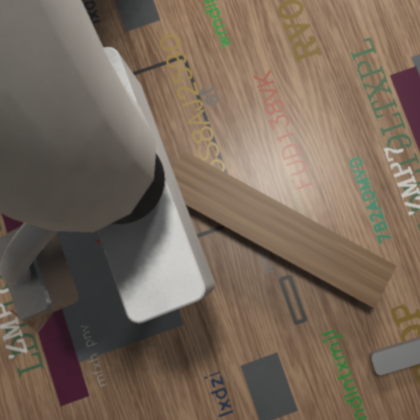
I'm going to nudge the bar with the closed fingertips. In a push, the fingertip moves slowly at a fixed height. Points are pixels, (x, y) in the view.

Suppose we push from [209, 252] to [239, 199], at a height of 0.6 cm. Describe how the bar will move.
It slides, and turns clockwise by about 15° (seen from above).
